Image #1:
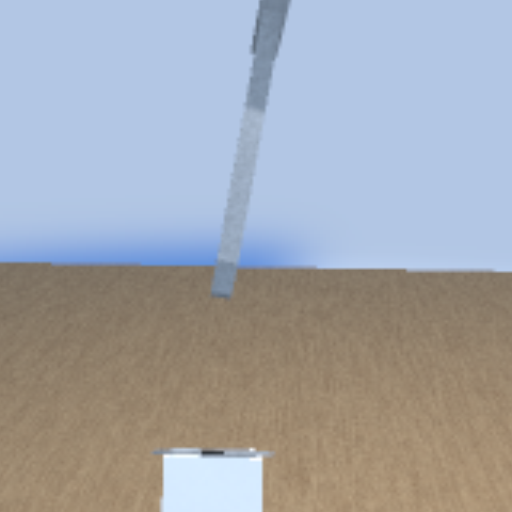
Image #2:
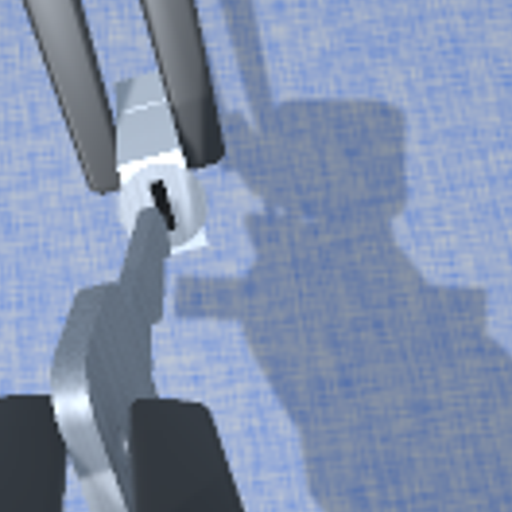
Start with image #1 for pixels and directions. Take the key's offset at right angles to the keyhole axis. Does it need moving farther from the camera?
Yes.
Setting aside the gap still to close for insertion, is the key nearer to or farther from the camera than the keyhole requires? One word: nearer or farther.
nearer
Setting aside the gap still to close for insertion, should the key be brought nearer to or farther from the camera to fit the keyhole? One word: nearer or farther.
farther
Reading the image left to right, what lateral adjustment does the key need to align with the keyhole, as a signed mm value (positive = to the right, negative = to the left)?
-0.7 mm
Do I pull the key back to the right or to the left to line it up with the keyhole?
left
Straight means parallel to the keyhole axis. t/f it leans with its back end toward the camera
false
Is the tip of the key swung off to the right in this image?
No.
